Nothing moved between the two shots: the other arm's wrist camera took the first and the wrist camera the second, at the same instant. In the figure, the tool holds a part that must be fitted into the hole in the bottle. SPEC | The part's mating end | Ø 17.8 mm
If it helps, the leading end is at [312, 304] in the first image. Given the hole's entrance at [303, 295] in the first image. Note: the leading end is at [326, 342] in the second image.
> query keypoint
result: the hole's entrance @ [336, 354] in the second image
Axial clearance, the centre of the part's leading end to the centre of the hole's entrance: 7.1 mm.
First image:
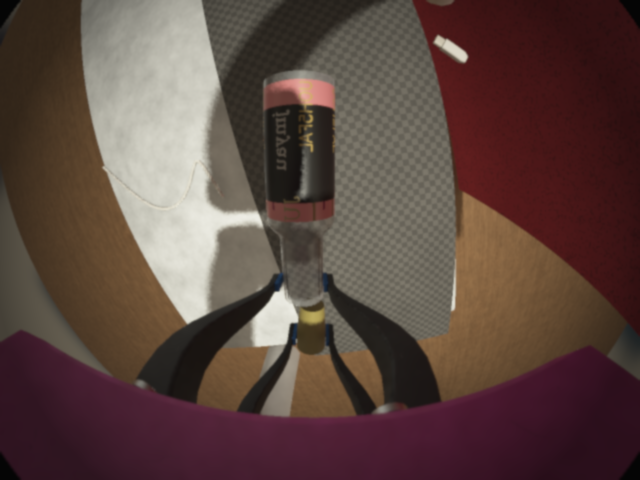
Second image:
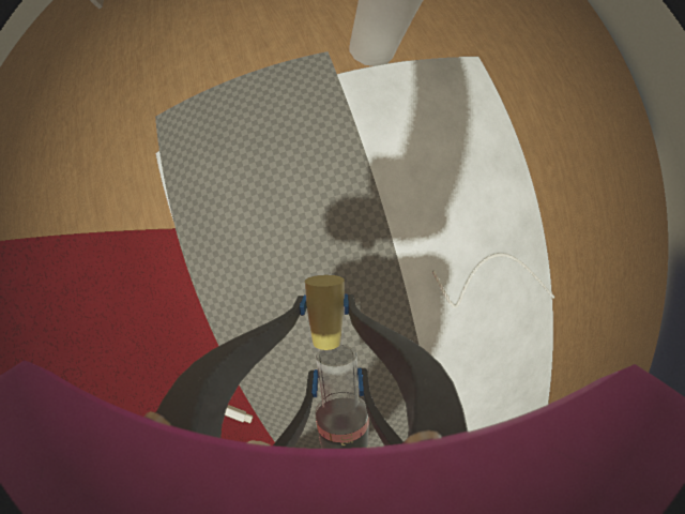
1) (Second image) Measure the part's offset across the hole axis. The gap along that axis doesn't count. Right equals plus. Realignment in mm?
4.4 mm
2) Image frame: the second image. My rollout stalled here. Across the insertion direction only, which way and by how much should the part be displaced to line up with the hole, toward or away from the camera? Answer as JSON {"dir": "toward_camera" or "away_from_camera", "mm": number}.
{"dir": "toward_camera", "mm": 1.7}
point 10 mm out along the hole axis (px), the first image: [304, 309]
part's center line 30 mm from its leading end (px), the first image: [310, 340]
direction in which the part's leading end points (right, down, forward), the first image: [0.04, -0.93, -0.35]
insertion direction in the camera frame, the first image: [-0.01, -0.94, -0.35]
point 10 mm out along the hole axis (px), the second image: [334, 338]
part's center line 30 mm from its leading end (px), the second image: [324, 288]
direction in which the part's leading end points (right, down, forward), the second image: [0.01, 0.98, 0.20]
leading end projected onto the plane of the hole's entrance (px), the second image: [327, 353]
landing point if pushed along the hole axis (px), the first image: [311, 294]
